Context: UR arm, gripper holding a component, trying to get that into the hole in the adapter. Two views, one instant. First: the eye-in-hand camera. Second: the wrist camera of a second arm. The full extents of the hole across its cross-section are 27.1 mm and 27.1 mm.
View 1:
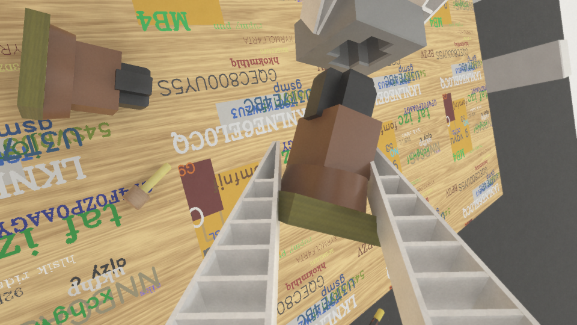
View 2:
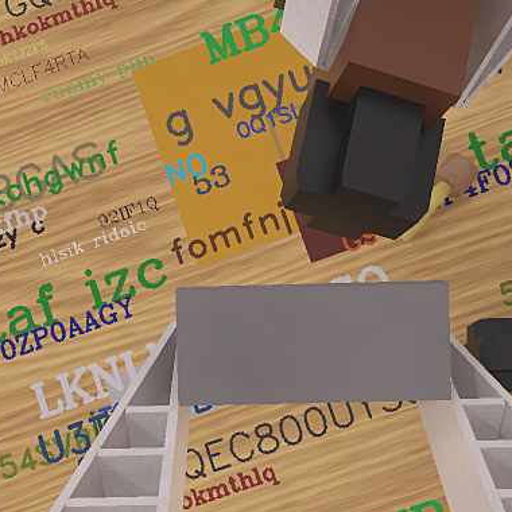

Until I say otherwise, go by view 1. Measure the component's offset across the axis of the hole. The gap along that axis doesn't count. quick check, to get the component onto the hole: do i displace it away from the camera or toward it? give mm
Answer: away from the camera, 6 mm
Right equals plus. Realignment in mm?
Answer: 7 mm
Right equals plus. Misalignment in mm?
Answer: -7 mm
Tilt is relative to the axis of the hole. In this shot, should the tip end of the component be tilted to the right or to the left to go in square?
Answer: It should be tilted to the left.
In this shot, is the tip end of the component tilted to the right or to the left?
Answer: It's tilted to the right.
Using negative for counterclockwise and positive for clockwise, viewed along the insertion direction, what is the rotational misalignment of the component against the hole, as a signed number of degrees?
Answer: -10°
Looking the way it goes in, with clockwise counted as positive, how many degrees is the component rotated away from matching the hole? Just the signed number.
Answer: -10
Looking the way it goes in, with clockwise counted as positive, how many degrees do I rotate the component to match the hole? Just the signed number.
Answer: +10
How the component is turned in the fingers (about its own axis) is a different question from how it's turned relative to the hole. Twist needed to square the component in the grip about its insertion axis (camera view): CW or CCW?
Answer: CCW
